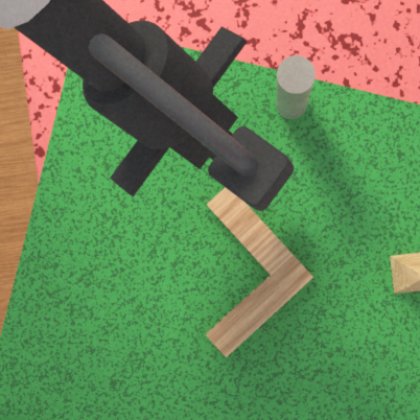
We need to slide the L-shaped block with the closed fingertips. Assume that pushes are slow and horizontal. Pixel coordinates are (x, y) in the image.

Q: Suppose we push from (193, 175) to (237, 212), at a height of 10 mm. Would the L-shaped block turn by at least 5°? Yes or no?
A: Yes
